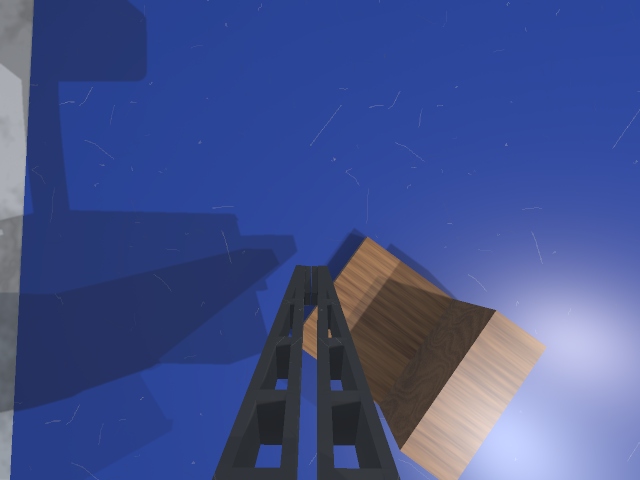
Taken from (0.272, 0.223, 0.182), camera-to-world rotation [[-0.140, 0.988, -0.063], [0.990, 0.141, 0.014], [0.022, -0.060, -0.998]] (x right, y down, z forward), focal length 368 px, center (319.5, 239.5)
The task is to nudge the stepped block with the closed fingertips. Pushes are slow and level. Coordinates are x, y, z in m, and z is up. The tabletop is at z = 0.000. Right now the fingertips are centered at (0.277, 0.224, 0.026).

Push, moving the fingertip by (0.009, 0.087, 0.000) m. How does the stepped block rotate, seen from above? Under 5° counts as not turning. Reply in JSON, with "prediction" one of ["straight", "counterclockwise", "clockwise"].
{"prediction": "clockwise"}
